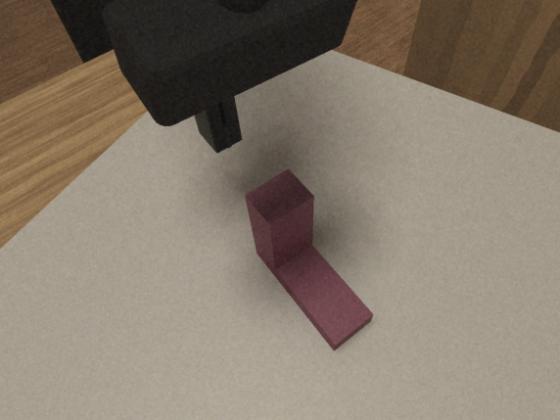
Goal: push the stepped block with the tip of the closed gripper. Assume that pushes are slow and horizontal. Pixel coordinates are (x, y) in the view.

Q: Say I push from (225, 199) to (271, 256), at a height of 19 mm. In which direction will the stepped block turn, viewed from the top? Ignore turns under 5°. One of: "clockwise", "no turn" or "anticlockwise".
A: anticlockwise
